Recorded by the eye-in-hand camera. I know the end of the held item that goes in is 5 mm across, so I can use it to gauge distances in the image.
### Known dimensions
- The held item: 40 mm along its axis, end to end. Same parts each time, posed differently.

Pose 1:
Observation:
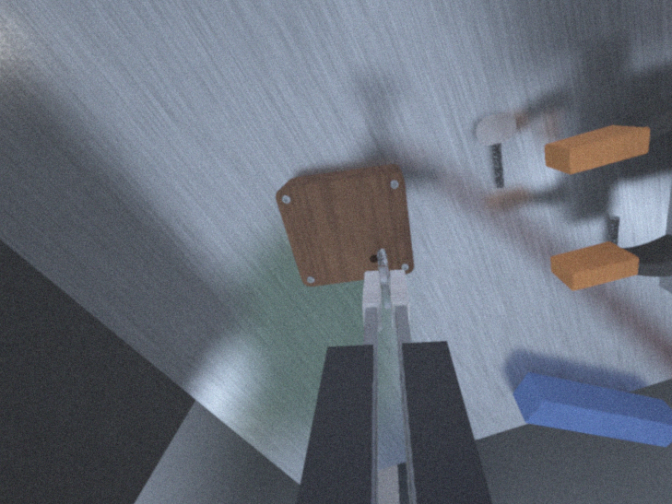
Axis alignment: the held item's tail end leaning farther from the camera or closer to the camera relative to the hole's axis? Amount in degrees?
0°
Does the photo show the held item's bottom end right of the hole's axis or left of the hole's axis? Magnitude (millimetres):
Right, 4.2 mm
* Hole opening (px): x=374, y=258
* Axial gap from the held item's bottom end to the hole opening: 0.2 mm

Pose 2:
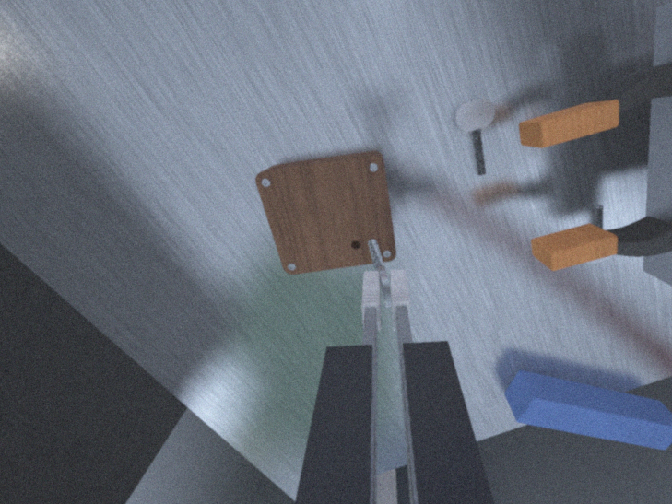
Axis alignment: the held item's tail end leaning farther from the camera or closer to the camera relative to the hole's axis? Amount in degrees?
Farther, 15°
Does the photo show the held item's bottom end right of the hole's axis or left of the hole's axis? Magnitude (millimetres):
Right, 8.9 mm
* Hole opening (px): x=355, y=245
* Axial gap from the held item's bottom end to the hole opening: 4.5 mm

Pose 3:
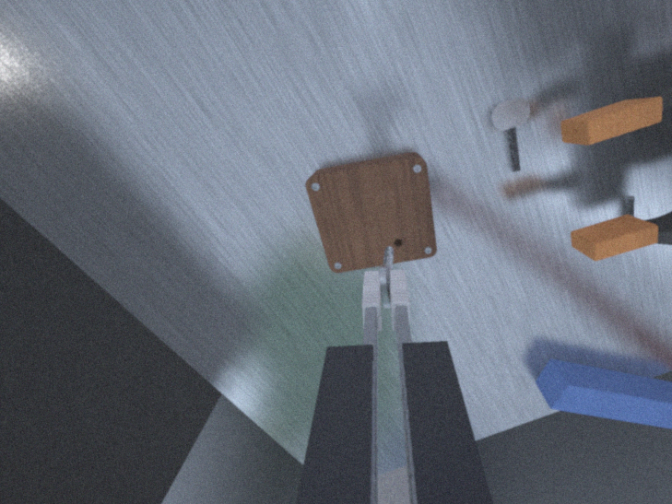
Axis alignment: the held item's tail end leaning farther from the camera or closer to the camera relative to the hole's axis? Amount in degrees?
Farther, 5°
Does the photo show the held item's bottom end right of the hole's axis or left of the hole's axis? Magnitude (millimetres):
Left, 5.7 mm
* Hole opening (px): x=398, y=243
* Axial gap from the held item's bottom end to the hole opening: 10.1 mm

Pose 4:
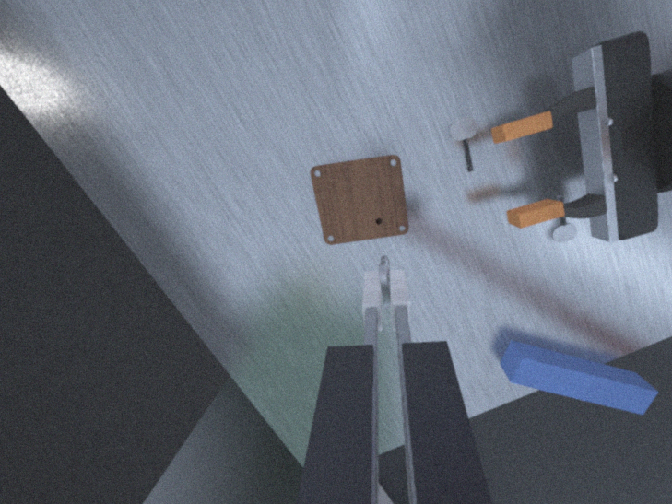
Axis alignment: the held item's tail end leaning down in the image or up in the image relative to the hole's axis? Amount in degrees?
Down, 2°
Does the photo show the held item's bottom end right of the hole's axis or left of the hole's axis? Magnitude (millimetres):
Right, 3.4 mm
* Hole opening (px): x=378, y=221
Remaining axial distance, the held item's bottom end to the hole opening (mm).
Can't tell exactly when looking along the axis: probably 47 to 70 mm. A side view would settle it.

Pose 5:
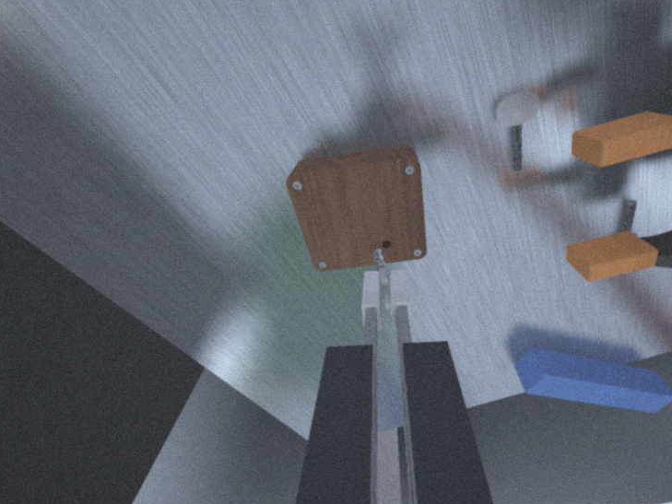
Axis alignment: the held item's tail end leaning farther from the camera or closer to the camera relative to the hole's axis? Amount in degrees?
Closer, 6°
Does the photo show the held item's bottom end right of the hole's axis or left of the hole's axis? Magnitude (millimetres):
Left, 5.1 mm
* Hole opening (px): x=386, y=244
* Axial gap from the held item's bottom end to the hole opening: 2.2 mm

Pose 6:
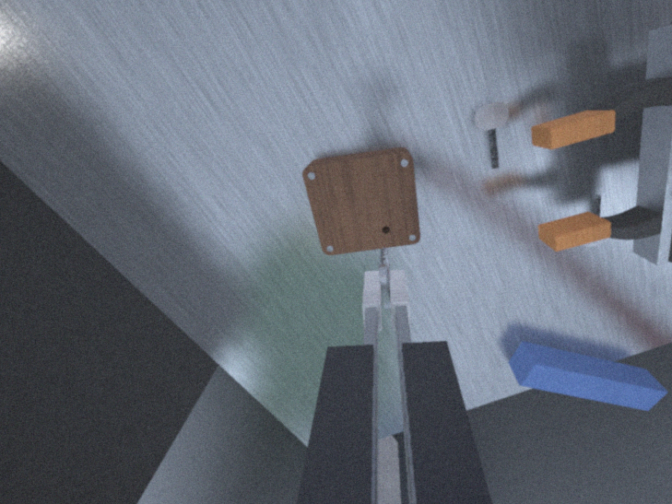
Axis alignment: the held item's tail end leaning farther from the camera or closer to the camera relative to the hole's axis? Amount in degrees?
Farther, 2°
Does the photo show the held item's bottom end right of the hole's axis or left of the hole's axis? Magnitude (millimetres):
Left, 1.4 mm
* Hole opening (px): x=385, y=230
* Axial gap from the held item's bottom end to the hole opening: 29.9 mm

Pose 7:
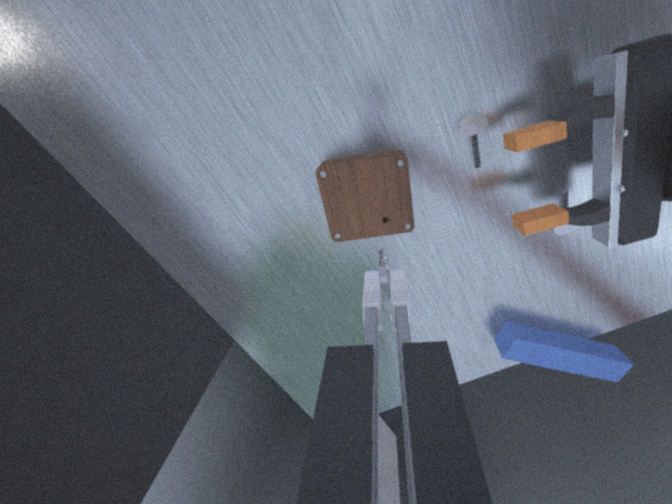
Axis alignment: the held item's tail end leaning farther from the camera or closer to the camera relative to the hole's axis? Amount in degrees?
0°
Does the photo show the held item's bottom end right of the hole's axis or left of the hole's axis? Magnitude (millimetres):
Left, 2.9 mm
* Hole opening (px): x=385, y=220
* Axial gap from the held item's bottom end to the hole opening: 65.3 mm

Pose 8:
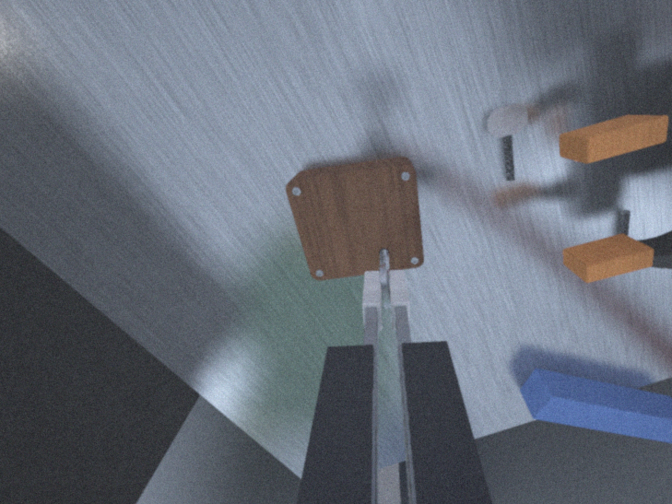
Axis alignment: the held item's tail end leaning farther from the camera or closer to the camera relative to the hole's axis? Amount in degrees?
0°
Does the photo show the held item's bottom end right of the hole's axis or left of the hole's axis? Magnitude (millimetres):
0.0 mm
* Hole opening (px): x=384, y=252
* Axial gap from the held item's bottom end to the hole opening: 0.6 mm
